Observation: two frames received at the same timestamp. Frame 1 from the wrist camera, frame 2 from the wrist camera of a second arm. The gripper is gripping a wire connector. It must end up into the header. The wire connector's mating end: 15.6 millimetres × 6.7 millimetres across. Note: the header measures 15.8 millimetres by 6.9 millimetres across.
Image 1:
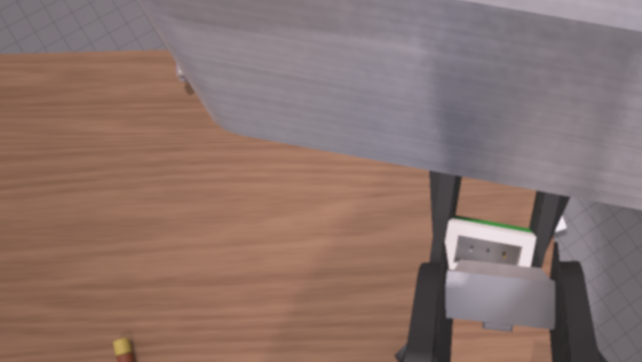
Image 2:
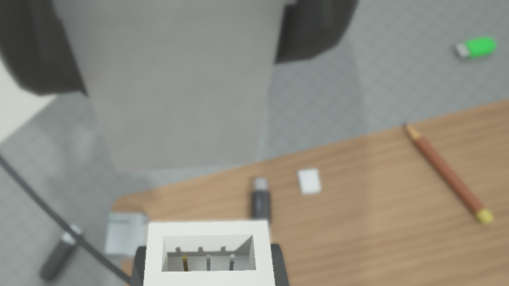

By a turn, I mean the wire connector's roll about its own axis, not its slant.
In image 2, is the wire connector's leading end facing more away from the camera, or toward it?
away
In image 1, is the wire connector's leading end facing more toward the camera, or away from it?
away
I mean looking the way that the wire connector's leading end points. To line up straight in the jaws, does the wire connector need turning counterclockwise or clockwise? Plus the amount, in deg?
counterclockwise, 7°
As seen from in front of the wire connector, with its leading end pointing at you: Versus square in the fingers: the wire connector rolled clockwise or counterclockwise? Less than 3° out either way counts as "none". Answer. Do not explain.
counterclockwise
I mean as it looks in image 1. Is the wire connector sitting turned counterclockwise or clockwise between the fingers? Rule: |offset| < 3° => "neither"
clockwise
